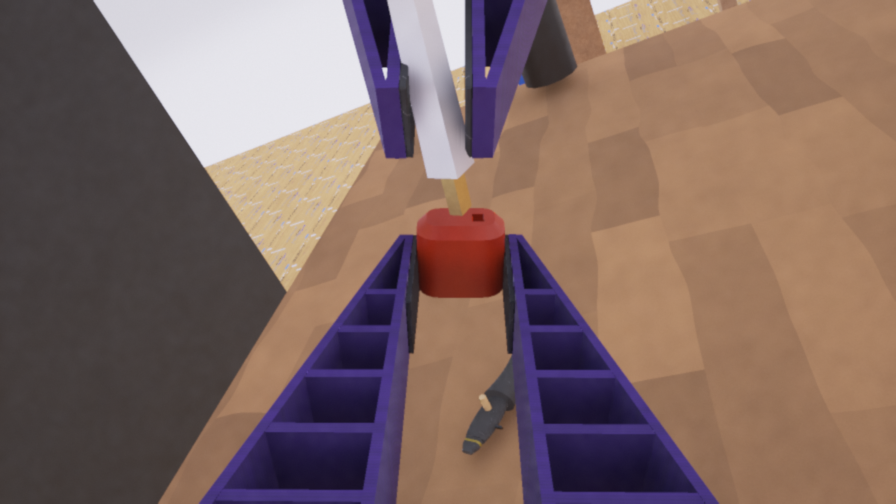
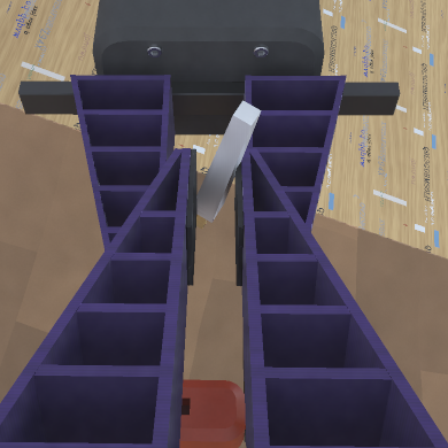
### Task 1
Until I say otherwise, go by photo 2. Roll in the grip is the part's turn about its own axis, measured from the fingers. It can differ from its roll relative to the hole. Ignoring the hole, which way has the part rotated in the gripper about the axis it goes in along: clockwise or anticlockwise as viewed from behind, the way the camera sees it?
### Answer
clockwise
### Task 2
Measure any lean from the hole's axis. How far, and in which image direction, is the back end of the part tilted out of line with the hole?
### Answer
12° to the right
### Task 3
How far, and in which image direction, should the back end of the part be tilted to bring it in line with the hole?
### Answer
12° to the left
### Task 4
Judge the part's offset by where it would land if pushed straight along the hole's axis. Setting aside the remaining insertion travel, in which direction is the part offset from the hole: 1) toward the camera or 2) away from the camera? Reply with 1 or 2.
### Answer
2
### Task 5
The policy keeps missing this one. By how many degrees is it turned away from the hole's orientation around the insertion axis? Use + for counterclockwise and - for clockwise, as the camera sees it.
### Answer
-28°
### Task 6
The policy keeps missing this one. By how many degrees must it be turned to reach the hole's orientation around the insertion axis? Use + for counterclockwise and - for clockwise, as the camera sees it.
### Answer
28°
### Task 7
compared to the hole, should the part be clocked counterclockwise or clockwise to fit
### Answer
counterclockwise
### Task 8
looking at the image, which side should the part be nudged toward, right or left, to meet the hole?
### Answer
left
